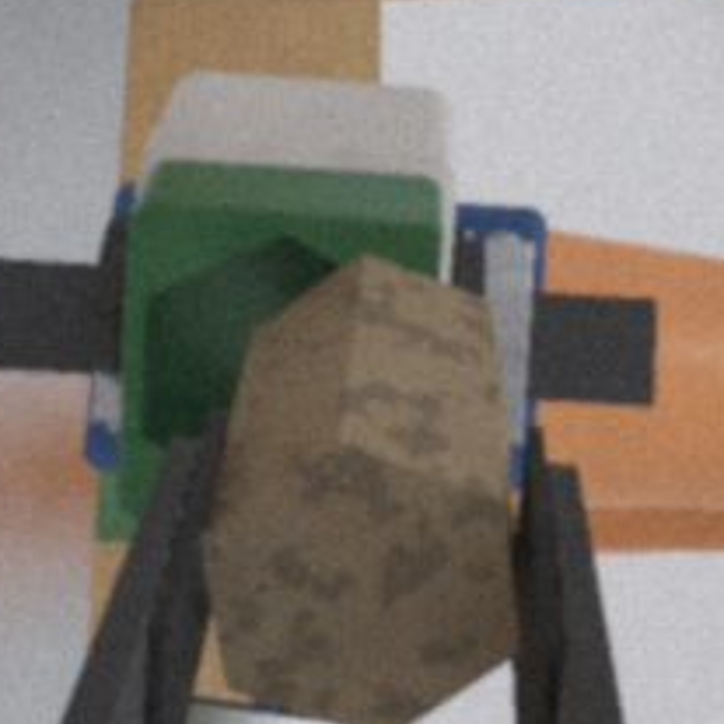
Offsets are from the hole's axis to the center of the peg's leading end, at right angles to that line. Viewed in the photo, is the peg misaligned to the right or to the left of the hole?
Right
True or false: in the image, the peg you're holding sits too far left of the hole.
False
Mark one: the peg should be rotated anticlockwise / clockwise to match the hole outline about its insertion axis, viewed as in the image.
clockwise
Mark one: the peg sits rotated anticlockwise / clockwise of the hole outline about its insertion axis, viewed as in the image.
anticlockwise
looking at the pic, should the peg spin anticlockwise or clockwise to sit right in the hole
clockwise
